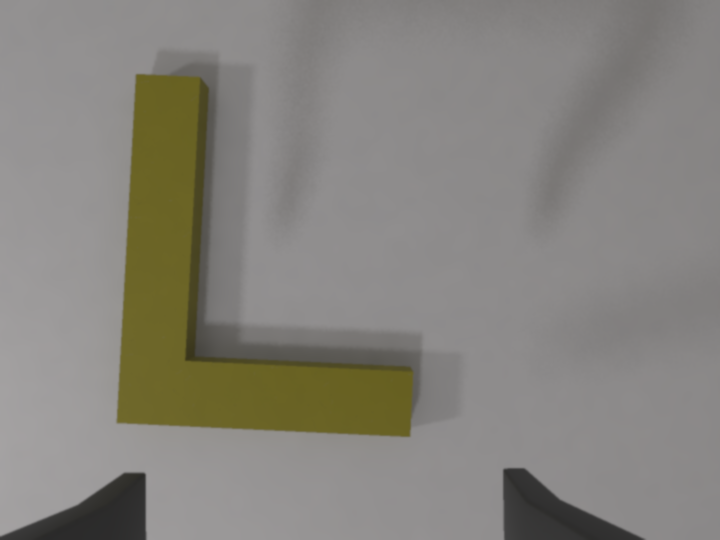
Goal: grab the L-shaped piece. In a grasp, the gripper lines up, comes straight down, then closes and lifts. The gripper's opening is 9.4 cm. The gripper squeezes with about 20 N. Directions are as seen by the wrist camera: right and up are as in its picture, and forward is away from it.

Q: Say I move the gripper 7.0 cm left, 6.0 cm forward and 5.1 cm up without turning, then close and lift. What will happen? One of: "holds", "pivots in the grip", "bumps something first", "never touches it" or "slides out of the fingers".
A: holds

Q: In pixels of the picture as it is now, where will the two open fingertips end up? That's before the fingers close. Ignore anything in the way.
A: (42, 298) and (278, 295)
